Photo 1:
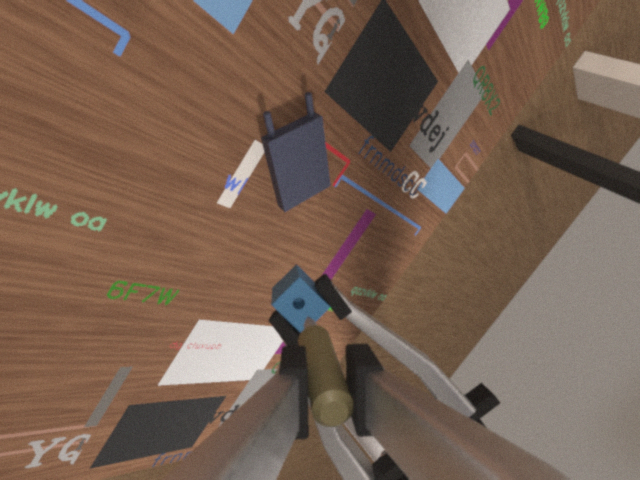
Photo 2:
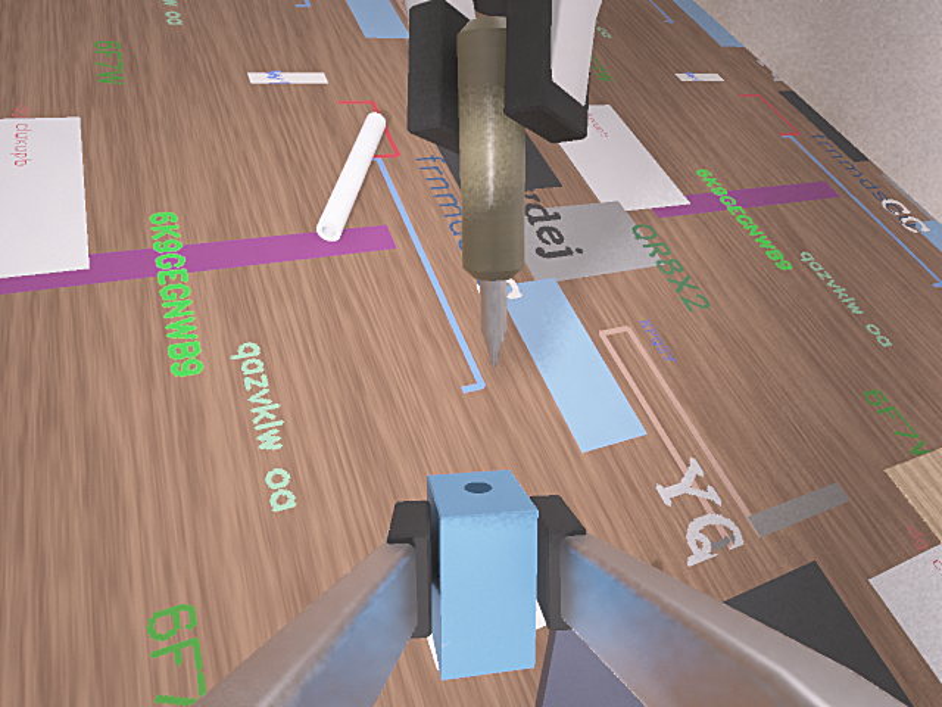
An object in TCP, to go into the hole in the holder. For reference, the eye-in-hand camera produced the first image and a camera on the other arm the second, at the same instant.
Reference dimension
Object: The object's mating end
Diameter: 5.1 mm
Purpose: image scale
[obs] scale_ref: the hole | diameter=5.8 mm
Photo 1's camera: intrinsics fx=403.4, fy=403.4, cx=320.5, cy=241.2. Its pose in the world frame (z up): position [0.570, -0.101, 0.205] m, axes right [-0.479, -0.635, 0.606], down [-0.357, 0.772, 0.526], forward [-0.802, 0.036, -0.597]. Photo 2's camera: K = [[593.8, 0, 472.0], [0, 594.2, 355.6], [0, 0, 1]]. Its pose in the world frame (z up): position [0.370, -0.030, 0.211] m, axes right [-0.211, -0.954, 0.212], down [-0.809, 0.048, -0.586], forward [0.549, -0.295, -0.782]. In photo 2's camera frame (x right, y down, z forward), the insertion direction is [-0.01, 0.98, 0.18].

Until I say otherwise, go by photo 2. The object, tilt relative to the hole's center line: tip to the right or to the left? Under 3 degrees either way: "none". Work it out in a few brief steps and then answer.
Tip at (494, 366)
50 mm back along its center line: (491, 87)
If it were straight, that would be at (497, 94)
The difference has a component of 6.3 px to the left
At about 5.7 px/mm, that's 6.3 / 5.7 = 1.1 mm
Its back end leans asin(1.1 / 50) = 1° that way, so its tip points to the right
So: none
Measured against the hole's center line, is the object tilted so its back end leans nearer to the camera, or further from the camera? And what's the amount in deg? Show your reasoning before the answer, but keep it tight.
If it were straight, the object would be seen about 79° from end-on
It's seen about 71° from end-on
Its back end leans 79 - 71 = 8° nearer to the camera, so its tip points further from the camera
So: nearer, 8 degrees
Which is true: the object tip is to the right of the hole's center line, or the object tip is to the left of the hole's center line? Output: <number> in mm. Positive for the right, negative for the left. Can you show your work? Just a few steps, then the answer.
Tip at (494, 366), hole at (478, 487)
Gap along the axis ≈ 25.2 mm
Pushed straight in, it lands at (492, 487)
Its miss has a component of 14.6 px to the right
Scale that way ≈ 4.92 px/mm
Offset = 14.6 / 4.92 = 3.0 mm
So: 3.0
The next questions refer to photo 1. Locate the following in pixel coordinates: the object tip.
(307, 316)
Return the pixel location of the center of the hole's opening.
(298, 303)
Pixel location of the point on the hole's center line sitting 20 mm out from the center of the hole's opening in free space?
(301, 317)
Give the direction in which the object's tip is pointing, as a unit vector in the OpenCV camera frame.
[-0.15, -0.24, 0.96]
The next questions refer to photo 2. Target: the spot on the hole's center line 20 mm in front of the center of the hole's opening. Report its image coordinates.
(478, 391)
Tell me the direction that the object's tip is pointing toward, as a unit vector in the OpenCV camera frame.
[0.02, 0.95, 0.30]
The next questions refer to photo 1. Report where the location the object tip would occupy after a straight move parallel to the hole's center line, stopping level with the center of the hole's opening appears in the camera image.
(303, 299)
